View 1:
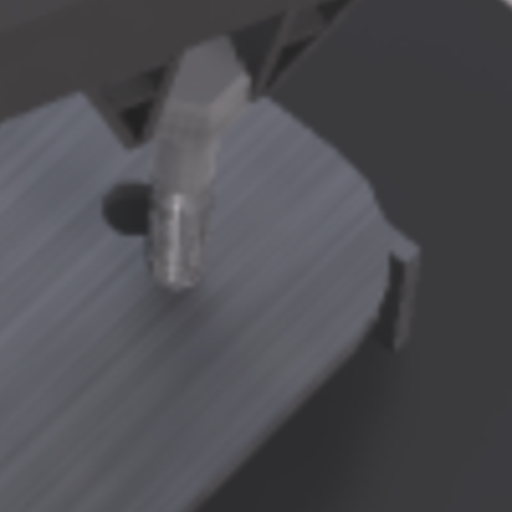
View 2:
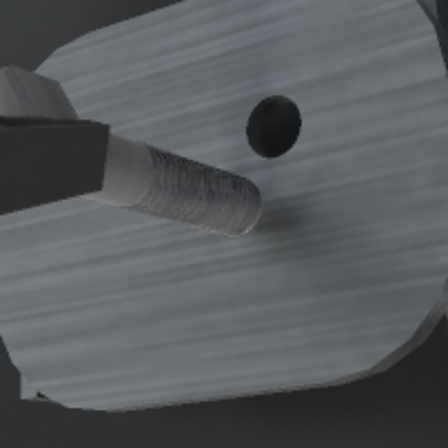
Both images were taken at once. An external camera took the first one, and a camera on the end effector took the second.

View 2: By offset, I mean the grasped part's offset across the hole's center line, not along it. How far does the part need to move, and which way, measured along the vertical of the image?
11 mm toward the top

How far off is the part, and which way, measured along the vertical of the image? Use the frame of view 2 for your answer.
11 mm toward the bottom

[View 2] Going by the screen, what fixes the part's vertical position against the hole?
Bring it higher
